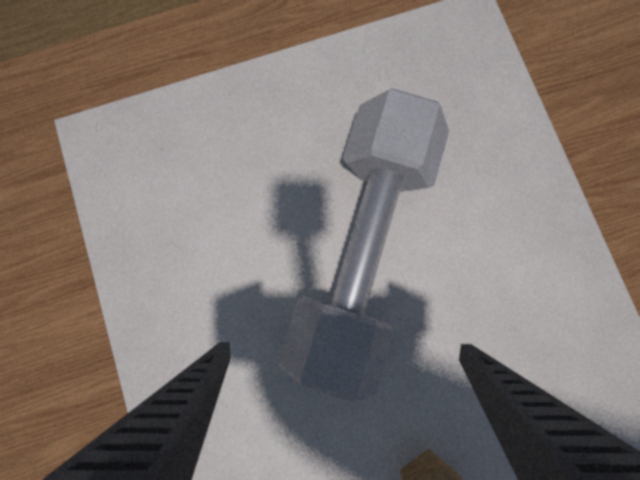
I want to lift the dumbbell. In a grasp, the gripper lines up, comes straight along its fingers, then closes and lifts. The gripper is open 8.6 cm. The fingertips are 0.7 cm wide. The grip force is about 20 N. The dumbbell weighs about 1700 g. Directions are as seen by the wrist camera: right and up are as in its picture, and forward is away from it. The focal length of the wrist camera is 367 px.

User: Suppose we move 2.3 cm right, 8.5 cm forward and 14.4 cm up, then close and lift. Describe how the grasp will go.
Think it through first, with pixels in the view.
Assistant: Open fingertips: [302, 70] and [444, 71]
Their height above the table: 7.8 cm
Way in: clear.
Between the pads: nothing. They close 4.0 cm to the side of it.
Answer: The fingers miss it, and close on air.
